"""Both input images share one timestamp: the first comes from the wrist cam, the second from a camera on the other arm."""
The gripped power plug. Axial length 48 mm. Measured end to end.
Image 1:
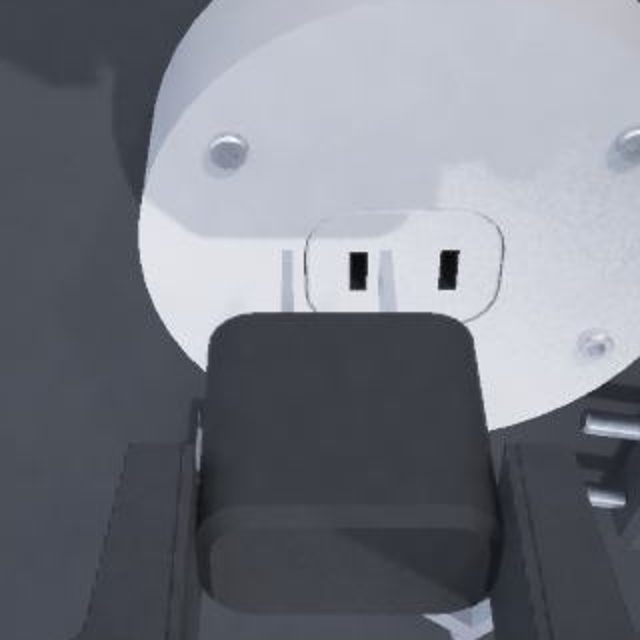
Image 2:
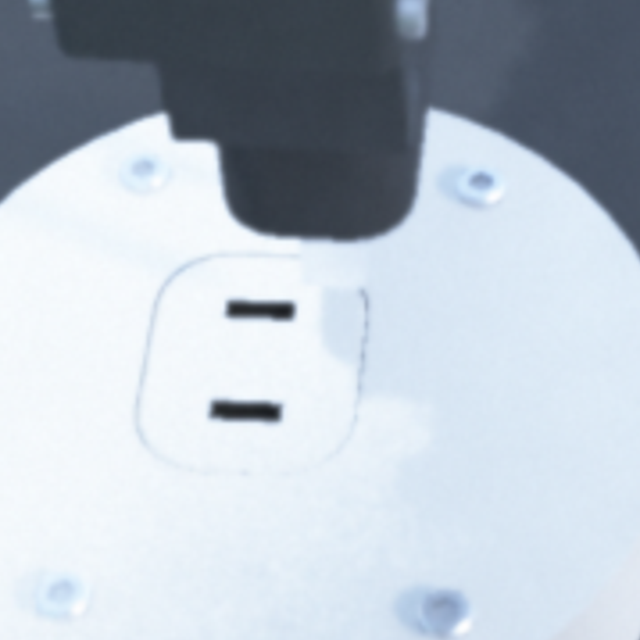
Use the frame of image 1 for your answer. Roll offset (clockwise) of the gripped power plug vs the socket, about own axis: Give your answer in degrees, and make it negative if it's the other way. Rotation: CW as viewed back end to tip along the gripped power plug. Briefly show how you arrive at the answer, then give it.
Across its tip, its midline runs from (281, 266) to (390, 266)
Matched to the socket, that would run from (281, 267) to (390, 265)
So it's rolled about 1° clockwise
Answer: +1
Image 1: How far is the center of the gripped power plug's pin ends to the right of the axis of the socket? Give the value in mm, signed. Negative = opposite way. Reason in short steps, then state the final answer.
Tip at (335, 266), socket at (403, 271)
Gap along the axis ≈ 8.8 mm
Pushed straight in, it lands at (334, 224)
Its miss has a component of 65.5 px to the left
Scale that way ≈ 7.24 px/mm
Offset = 65.5 / 7.24 = 9.0 mm
Answer: -9.0
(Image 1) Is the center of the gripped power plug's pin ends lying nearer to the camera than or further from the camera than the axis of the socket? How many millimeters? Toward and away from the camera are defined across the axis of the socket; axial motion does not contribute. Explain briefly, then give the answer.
Image 1: tip at (335, 266), socket at (403, 271)
Image 2: tip at (343, 234), socket at (253, 359)
Let g be the gap along the axis, d the offset away from image 1's camera, and s the offset to the right in image 1
s ≈ -9.1 mm
In image 1 it looks -1.5 mm out along the axis: 0.66 g + 0.75 d + 0.03 s = -1.5
In image 2 it looks 10.7 mm across the axis (right is positive): -0.99 d - 0.15 s = 10.7
Solving: g = 8.9 mm, d = -9.4 mm
Answer: 9.4 mm nearer
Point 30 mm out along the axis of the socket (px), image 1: (420, 432)
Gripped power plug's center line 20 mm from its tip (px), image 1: (340, 377)
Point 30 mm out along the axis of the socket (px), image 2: (226, 167)
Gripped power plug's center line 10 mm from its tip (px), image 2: (337, 169)
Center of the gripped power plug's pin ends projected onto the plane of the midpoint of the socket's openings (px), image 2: (347, 287)
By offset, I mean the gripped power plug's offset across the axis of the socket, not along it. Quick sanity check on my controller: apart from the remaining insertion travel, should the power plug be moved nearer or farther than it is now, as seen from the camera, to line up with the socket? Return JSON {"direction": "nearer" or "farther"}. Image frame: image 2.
{"direction": "nearer"}
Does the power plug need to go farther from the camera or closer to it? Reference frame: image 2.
Closer to the camera, by 7.9 mm.
